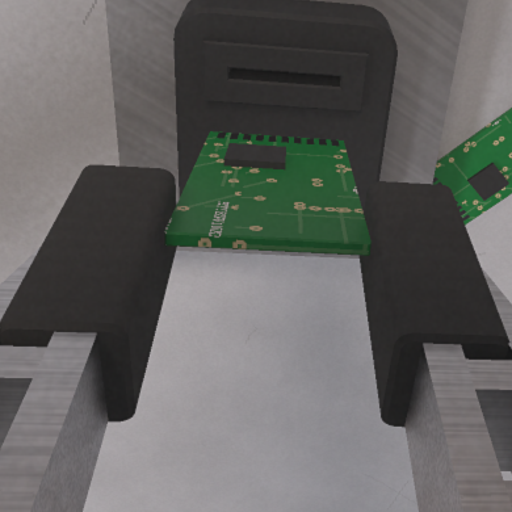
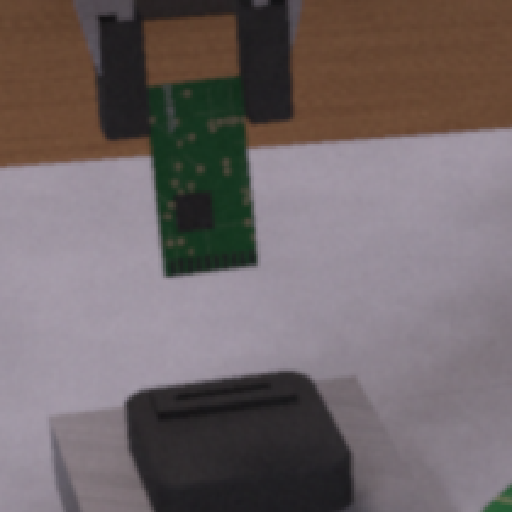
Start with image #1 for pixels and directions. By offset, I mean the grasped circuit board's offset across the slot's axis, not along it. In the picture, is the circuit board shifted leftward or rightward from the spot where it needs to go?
It's shifted leftward.
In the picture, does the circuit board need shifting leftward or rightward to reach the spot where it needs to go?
It needs shifting rightward.
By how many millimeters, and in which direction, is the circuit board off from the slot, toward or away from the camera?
0.7 mm toward the camera
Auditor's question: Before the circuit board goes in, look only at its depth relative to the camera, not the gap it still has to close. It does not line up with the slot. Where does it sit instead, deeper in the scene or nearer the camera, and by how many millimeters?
Nearer the camera, 0.7 mm
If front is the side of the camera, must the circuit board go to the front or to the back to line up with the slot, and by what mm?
To the back, 0.7 mm.
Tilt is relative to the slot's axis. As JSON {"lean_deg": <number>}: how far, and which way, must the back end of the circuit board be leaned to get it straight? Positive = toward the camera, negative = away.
{"lean_deg": -11}
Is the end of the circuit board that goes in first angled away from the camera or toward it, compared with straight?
away
